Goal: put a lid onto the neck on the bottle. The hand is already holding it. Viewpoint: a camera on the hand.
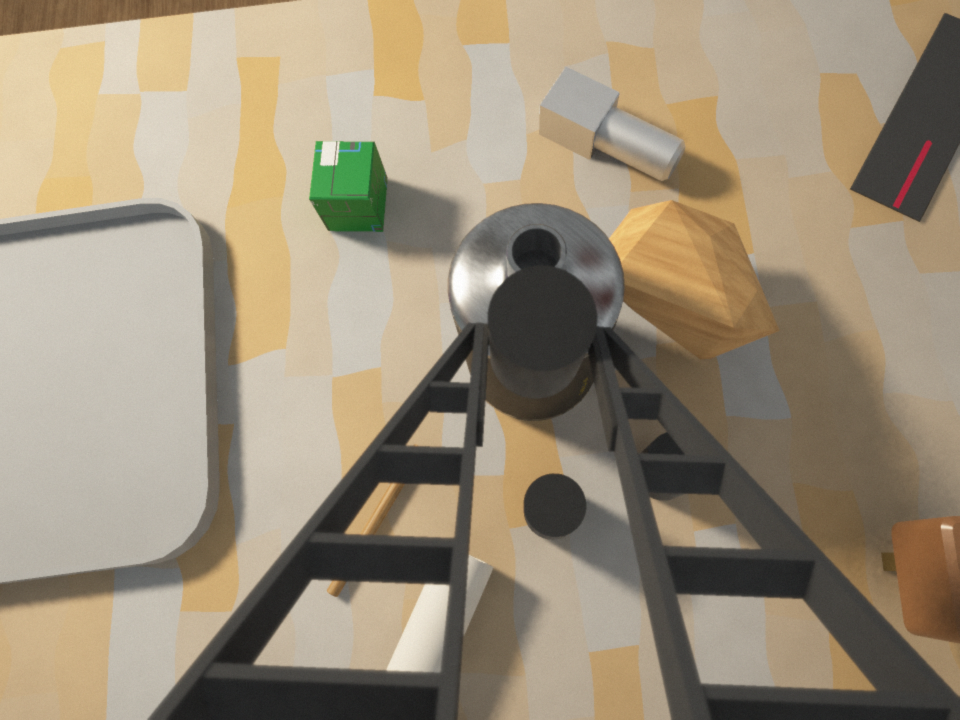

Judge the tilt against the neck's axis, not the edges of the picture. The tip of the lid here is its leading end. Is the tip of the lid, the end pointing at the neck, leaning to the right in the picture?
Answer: No
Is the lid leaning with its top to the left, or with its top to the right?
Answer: Top to the right
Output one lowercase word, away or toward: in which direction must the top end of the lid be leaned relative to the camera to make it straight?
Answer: away
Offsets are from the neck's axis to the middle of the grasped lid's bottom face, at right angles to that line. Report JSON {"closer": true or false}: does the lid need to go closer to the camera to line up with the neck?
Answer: {"closer": false}
